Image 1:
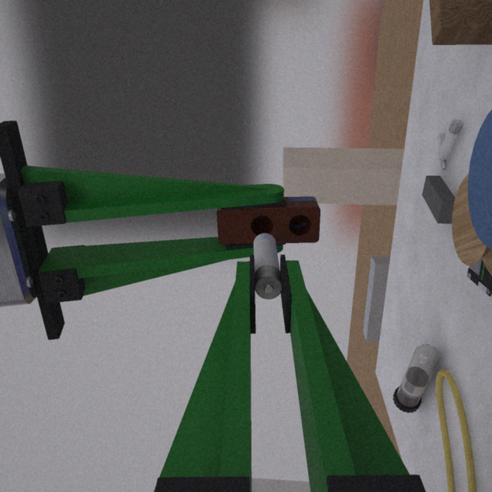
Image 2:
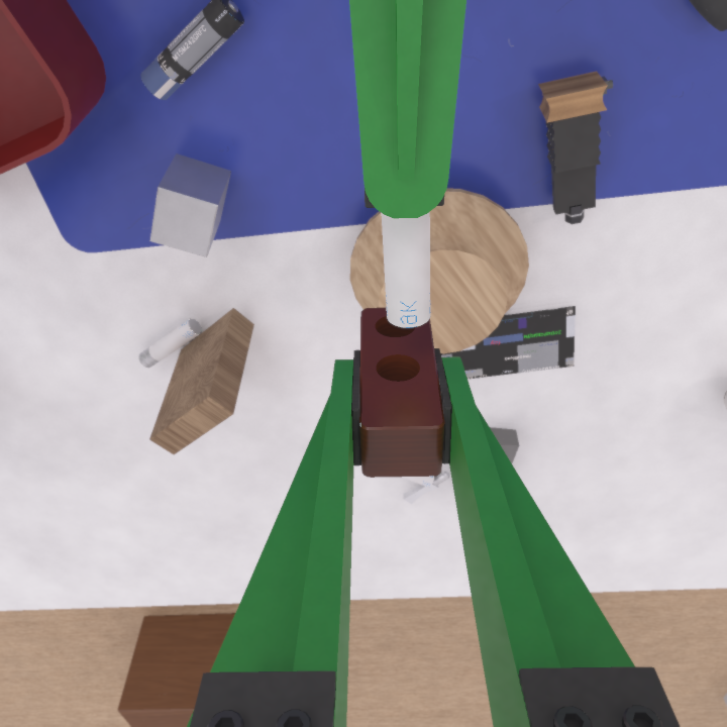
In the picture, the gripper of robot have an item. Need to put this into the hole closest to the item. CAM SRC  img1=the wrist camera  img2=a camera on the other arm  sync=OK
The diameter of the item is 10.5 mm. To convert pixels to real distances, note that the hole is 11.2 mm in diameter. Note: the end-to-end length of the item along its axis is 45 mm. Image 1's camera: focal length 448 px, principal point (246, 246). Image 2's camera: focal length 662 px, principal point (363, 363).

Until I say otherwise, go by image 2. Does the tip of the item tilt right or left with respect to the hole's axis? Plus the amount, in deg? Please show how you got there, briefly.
Tip at (408, 316)
20 mm back along its center line: (406, 241)
If it were straight, that would be at (409, 241)
The difference has a component of 3.3 px left
At about 4.5 px/mm, that's 3.3 / 4.5 = 0.7 mm
Its tail end leans asin(0.7 / 20) = 2° that way, so its tip points right
Answer: Right, 2°
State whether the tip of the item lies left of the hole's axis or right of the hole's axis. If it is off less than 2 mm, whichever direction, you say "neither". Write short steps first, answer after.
Tip at (408, 316), hole at (397, 367)
Gap along the axis ≈ 14.7 mm
Pushed straight in, it lands at (407, 365)
Its miss has a component of 10.0 px right
Scale that way ≈ 3.95 px/mm
Offset = 10.0 / 3.95 = 2.5 mm
Answer: Right
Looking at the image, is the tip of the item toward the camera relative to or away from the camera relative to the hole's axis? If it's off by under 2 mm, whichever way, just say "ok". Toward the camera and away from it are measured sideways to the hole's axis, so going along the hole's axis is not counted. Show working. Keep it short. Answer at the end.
Image 2: tip at (408, 316), hole at (397, 367)
Image 1: tip at (264, 243), hole at (262, 226)
Let g be the gap along the axis, d the offset away from image 2's camera, and s the offset to the right in image 2
s ≈ 2.5 mm
In image 2 it looks 12.2 mm out along the axis: 0.79 g + 0.61 d - 0.01 s = 12.2
In image 1 it looks 0.7 mm across the axis (right is positive): 0.99 d - 0.1 s = 0.7
Solving: g = 14.7 mm, d = 1.0 mm
Answer: ok
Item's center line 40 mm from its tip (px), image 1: (268, 283)
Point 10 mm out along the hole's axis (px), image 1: (262, 234)
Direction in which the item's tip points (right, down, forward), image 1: [0.00, -0.39, 0.92]
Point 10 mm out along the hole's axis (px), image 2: (398, 335)
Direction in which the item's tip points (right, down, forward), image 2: [0.07, 0.80, 0.60]
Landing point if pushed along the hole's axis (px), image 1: (263, 230)
